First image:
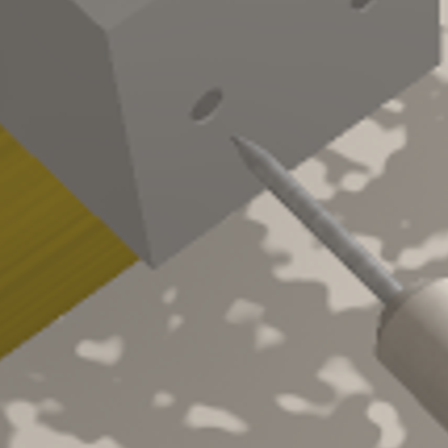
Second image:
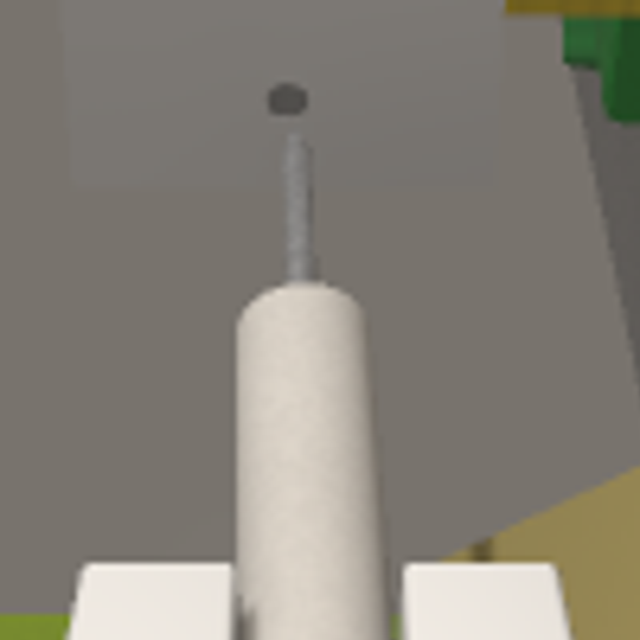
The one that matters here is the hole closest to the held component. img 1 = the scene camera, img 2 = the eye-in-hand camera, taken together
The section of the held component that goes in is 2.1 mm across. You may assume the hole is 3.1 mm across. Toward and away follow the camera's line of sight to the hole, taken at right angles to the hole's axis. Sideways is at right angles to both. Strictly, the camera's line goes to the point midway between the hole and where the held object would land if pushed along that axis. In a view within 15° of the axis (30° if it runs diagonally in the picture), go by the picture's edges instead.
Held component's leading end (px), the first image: (231, 134)
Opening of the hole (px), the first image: (208, 106)
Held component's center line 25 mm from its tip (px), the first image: (428, 330)
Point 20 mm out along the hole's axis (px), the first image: (368, 252)
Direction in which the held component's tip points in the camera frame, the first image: [-0.67, -0.64, 0.38]
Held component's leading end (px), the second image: (295, 128)
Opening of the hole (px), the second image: (287, 103)
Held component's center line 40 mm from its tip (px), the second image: (310, 513)
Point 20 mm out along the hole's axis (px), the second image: (283, 263)
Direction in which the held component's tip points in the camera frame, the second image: [-0.03, -0.51, 0.86]
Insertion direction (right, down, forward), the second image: [0.00, -0.49, 0.87]
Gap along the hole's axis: 3 mm
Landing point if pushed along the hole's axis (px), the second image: (295, 105)
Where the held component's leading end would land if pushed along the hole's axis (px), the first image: (207, 112)
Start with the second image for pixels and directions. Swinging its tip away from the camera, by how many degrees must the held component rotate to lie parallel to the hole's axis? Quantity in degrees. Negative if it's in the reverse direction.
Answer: 1
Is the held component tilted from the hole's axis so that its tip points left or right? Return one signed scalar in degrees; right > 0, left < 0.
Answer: -2
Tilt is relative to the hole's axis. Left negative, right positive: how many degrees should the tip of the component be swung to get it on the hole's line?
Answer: 2°
